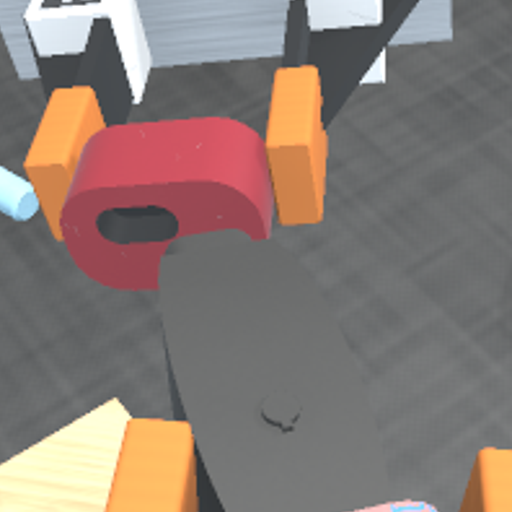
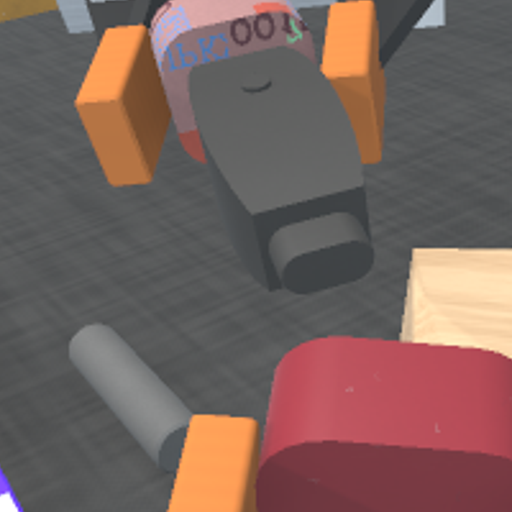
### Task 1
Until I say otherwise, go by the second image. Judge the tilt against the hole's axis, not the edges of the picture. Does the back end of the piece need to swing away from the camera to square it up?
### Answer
No
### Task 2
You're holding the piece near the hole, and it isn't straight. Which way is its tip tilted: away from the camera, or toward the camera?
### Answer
toward
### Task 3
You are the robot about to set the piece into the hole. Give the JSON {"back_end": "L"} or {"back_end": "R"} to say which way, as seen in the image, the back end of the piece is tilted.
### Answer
{"back_end": "L"}
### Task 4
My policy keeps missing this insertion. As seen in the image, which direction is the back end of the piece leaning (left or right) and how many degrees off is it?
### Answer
Left, 20 degrees
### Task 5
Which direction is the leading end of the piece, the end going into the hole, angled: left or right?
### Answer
right
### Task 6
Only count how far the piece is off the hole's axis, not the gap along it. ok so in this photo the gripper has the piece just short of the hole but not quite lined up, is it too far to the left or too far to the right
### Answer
too far to the left
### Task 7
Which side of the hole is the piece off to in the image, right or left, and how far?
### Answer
Left, 13.9 mm
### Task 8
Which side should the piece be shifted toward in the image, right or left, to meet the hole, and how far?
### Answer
Right, 13.9 mm
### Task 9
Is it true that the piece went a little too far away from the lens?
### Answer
No
